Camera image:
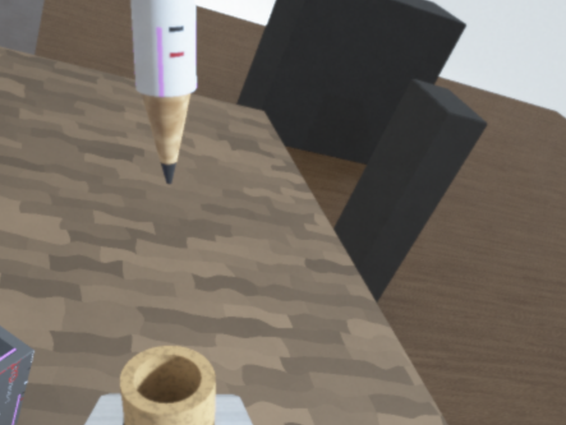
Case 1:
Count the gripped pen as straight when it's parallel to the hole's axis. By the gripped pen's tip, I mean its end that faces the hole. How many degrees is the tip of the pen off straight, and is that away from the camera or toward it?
4.5°, toward the camera
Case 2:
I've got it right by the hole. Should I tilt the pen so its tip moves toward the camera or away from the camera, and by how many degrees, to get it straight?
Tip away from the camera, 4.5°
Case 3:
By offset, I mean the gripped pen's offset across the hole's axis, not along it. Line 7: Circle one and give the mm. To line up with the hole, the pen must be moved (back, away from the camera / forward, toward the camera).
Forward, toward the camera, 26.7 mm
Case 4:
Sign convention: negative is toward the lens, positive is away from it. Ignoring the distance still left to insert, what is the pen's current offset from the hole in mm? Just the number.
26.7
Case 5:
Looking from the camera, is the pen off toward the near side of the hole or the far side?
Far side
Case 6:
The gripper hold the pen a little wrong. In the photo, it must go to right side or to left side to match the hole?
Left side
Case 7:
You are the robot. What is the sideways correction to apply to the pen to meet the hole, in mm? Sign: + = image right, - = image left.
-1.9 mm
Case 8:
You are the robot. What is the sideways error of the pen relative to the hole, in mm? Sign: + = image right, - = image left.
+1.9 mm
